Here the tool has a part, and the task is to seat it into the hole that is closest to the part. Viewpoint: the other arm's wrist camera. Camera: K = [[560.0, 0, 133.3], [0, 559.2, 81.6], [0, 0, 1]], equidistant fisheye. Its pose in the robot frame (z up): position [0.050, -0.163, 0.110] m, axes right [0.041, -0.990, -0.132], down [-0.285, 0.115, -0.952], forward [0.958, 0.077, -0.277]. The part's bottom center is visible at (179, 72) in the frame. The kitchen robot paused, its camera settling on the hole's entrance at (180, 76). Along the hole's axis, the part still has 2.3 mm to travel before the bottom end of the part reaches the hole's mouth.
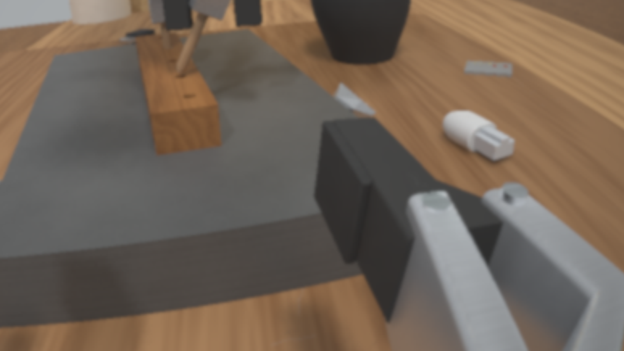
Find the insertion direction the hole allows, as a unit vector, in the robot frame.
[0.00, 0.00, -1.00]
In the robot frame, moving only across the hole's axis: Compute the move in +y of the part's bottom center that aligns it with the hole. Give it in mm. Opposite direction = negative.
-0.2
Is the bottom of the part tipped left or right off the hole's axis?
Left
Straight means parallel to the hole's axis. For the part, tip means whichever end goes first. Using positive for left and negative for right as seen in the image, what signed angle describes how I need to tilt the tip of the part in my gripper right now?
-27°
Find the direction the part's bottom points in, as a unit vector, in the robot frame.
[0.10, 0.46, -0.88]
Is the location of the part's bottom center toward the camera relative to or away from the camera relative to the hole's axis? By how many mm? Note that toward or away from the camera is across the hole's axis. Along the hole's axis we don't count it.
Unclear from this view: probably between 8.0 mm toward and 3.0 mm away. A closer look or another angle would help.
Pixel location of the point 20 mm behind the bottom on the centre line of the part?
(196, 30)
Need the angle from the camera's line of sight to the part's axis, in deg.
71
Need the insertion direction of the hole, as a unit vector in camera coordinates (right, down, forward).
[0.13, 0.95, 0.28]
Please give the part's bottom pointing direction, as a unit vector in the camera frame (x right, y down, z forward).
[-0.33, 0.86, 0.38]
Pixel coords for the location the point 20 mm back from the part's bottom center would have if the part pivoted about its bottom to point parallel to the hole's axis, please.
(174, 26)
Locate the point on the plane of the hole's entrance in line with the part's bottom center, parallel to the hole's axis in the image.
(180, 77)
